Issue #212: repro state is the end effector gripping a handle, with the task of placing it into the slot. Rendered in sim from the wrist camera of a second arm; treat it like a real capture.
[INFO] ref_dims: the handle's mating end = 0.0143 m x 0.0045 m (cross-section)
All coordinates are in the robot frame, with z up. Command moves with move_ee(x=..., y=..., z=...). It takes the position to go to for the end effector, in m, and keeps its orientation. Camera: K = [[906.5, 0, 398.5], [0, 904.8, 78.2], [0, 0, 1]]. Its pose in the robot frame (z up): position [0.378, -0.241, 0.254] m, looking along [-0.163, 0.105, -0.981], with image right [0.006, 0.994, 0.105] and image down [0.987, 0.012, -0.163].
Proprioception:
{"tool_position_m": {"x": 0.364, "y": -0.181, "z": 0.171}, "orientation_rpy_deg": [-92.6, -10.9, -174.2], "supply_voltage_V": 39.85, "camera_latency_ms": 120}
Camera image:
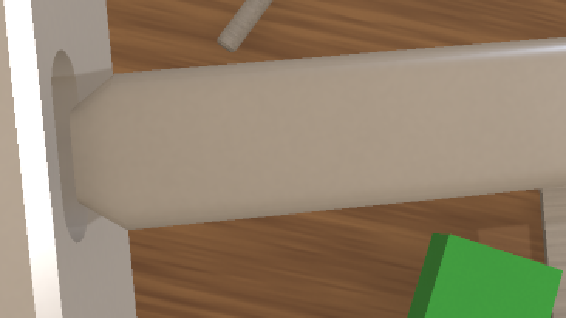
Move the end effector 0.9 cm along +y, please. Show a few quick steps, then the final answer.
Now at {"x": 0.364, "y": -0.181, "z": 0.171}
Move by {"x": 0.000, "y": 0.009, "z": 0.000}
x: 0.364 + 0.000 = 0.364
y: -0.181 + 0.009 = -0.172
z: 0.171 + 0.000 = 0.171
Final answer: move_ee(x=0.364, y=-0.172, z=0.171)
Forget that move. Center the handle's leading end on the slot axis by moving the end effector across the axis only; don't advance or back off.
move_ee(x=0.363, y=-0.181, z=0.169)
